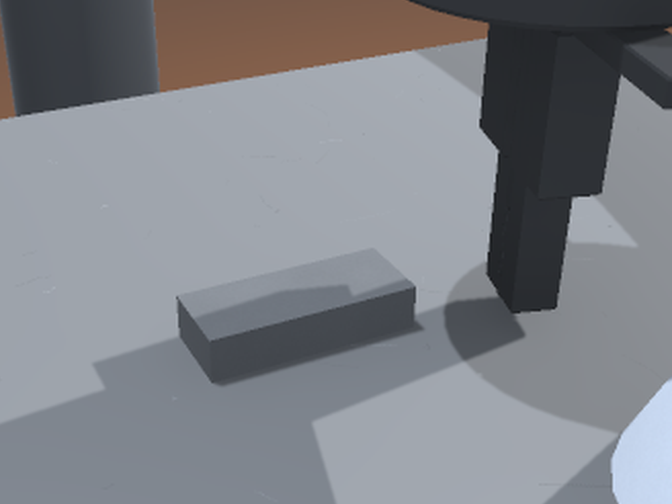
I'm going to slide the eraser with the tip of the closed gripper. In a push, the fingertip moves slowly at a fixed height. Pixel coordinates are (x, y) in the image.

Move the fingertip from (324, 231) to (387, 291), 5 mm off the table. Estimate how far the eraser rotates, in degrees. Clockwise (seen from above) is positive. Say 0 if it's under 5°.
31
